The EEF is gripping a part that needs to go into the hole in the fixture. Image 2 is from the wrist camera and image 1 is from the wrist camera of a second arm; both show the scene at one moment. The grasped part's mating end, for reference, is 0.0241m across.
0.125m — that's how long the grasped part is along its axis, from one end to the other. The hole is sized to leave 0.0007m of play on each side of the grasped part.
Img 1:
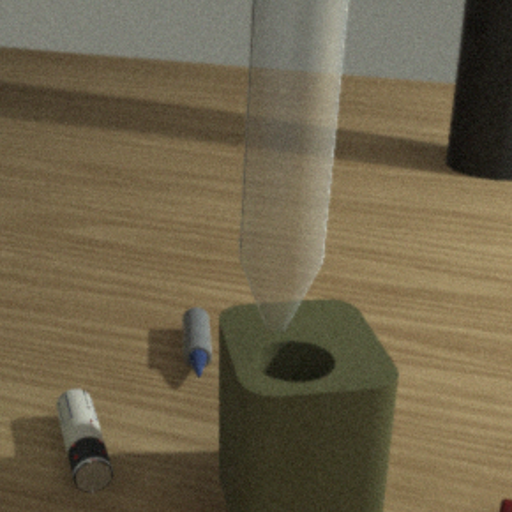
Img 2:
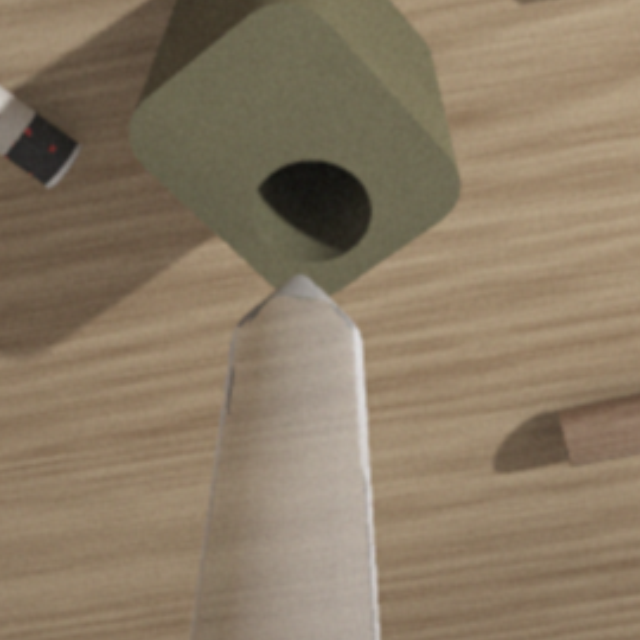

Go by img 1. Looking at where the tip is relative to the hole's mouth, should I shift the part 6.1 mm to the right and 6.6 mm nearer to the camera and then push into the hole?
Not yet. That move goes the wrong way. Tilt the part's tail end 3° nearer to the camera, pivoting on its tip. Move the part 6.1 mm to the right and 6.6 mm further from the camera. Then guide it straight in.
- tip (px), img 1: (275, 327)
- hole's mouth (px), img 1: (294, 360)
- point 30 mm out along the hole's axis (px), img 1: (298, 272)
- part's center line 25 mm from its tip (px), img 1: (281, 247)
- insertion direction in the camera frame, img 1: [-0.01, 0.88, 0.47]
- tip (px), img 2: (298, 287)
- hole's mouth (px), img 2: (311, 212)
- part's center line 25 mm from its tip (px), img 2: (295, 362)
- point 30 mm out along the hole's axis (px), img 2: (309, 298)
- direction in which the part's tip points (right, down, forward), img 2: [-0.03, -0.41, 0.91]
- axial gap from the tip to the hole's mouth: 14.8 mm
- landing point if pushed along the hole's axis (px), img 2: (300, 246)
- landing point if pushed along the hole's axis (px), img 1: (274, 370)

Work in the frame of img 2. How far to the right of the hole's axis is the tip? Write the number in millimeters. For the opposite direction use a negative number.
-2.2
